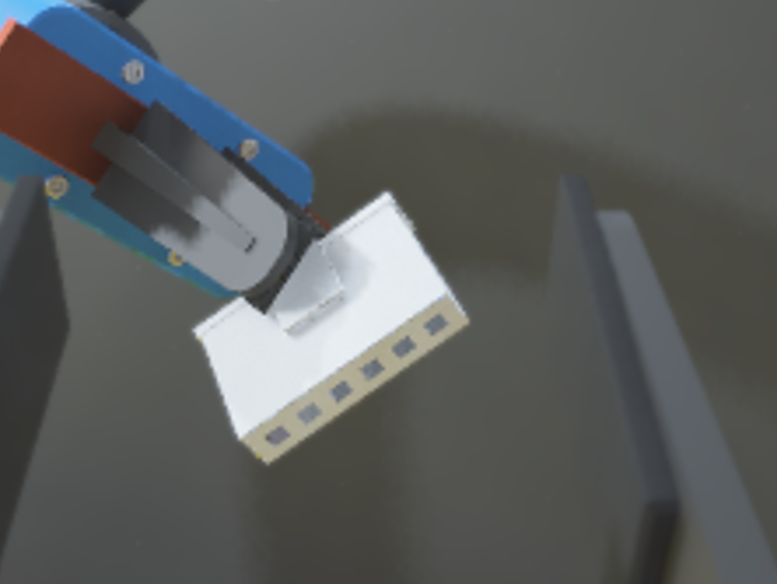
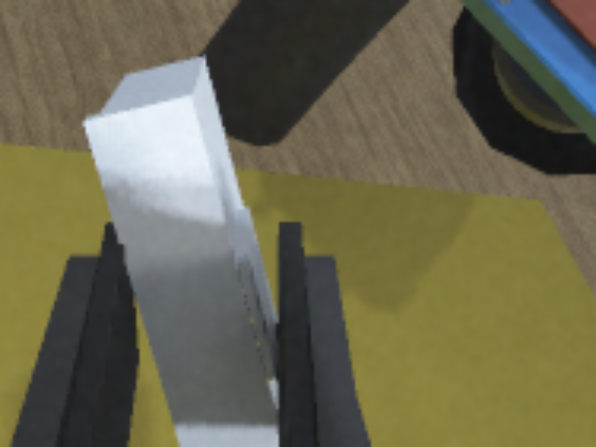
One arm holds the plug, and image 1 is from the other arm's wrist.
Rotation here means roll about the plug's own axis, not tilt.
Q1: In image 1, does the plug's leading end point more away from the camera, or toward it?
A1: Toward

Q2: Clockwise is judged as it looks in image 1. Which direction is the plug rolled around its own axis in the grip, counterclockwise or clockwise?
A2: Clockwise
